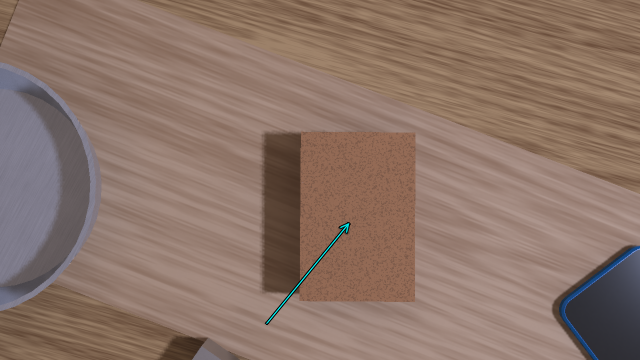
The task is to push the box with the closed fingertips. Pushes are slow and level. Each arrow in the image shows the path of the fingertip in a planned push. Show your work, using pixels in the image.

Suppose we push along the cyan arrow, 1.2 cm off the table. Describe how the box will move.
Center of mass: (356, 215)
Path: (266, 323) to (348, 223)
The line of the push goes through the center of mass.
The fingertip meets that side 51° from head-on, so it slides along it, and the force ends up right of the center of mass.
That turns it counterclockwise.
Answer: It slides, and turns counterclockwise by about 15° (seen from above).
